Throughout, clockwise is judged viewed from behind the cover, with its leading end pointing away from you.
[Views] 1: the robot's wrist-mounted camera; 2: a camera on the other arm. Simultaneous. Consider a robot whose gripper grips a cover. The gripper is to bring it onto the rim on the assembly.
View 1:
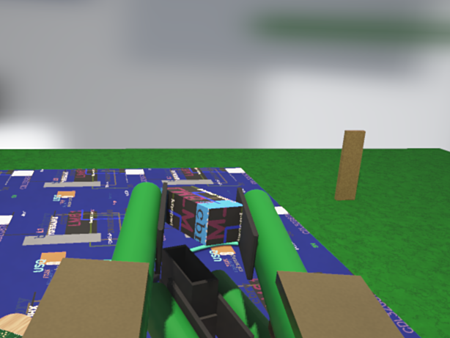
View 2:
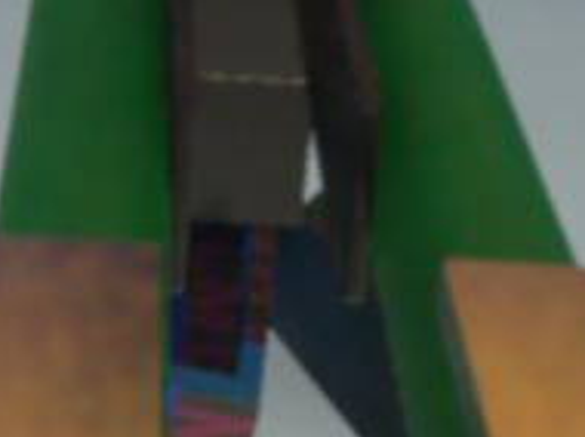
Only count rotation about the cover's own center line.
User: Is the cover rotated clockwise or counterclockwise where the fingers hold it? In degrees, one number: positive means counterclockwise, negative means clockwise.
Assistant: +30.8
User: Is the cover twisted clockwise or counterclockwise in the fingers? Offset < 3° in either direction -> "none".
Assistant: counterclockwise
